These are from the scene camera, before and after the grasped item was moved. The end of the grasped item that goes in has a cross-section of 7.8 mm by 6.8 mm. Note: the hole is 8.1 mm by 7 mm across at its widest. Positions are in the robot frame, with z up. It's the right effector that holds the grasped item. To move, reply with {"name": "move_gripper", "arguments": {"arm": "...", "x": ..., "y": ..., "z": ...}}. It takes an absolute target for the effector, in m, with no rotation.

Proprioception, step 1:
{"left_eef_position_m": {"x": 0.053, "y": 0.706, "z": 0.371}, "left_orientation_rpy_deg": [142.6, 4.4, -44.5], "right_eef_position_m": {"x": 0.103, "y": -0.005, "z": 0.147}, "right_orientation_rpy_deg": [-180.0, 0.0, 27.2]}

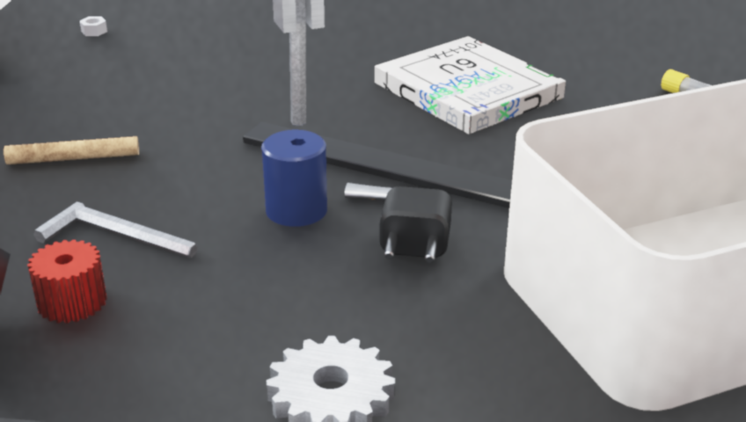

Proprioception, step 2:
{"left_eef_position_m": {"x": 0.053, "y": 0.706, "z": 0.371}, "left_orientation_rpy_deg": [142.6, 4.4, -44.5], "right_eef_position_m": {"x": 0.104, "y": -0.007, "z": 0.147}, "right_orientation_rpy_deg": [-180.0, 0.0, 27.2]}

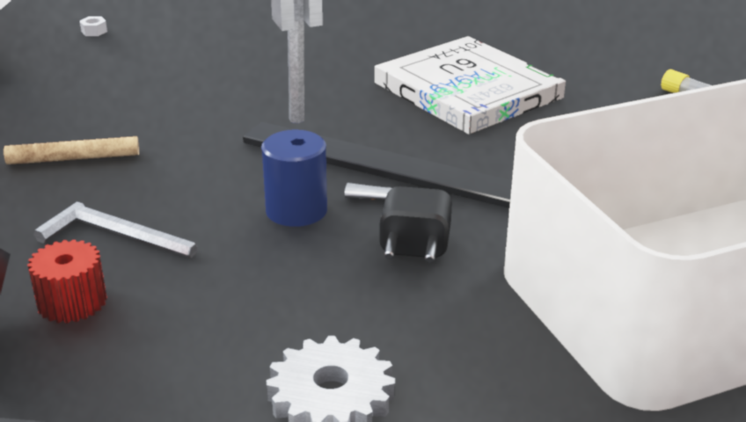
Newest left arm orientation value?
[142.6, 4.4, -44.5]
